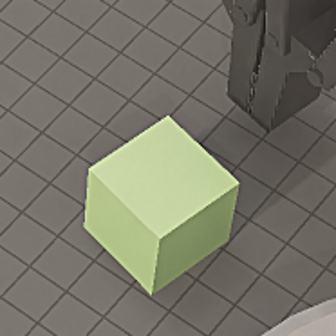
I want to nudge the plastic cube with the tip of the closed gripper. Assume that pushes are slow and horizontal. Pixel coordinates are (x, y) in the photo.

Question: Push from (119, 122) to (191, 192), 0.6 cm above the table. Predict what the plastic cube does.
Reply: It slides, and turns clockwise by about 40° (seen from above).
